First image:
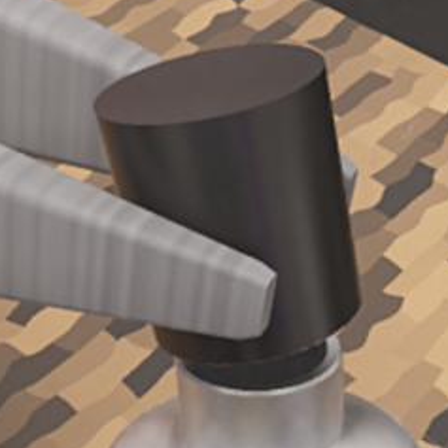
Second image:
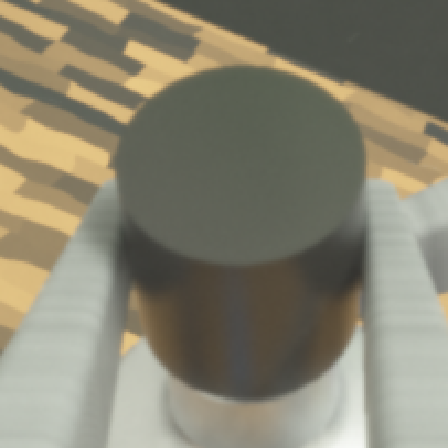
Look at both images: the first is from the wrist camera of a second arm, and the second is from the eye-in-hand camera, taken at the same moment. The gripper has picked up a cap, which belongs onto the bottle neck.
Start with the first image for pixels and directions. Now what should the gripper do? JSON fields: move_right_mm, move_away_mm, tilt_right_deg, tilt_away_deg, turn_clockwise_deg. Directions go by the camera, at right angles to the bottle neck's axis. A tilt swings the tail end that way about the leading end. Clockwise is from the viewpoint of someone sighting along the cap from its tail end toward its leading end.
{"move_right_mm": -0.1, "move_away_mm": 0.1, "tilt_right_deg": 9, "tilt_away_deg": -3, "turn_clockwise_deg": 0}

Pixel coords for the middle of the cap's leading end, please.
(258, 313)

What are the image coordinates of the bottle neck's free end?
(258, 347)

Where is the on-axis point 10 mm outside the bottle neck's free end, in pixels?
(256, 267)

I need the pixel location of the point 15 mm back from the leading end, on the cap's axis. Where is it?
(230, 185)

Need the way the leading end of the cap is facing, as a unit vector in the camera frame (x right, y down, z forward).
[0.16, 0.81, 0.57]

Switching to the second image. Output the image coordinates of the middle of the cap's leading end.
(249, 305)

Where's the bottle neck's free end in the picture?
(250, 332)

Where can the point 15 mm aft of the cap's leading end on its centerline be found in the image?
(244, 225)

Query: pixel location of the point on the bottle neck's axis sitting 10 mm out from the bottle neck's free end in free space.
(246, 270)

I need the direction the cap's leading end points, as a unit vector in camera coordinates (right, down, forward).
[0.00, 0.59, 0.81]

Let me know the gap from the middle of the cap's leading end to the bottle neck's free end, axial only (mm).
4

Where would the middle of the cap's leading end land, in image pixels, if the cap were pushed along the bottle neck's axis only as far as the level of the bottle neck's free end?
(251, 332)

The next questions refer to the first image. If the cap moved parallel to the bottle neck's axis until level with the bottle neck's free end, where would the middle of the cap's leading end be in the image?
(259, 348)

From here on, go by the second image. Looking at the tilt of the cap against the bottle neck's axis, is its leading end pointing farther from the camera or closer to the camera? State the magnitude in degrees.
10 degrees farther

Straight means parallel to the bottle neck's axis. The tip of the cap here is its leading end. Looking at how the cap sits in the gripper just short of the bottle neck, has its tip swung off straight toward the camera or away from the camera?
Its tip has swung 10° away from the camera.
